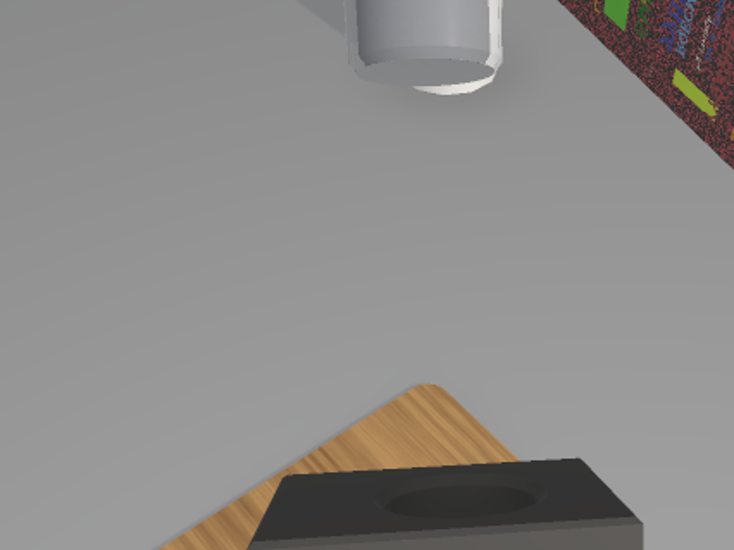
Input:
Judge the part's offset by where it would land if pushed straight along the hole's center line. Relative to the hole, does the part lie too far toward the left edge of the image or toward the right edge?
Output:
It lies too far toward the left edge.
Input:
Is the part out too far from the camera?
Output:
No
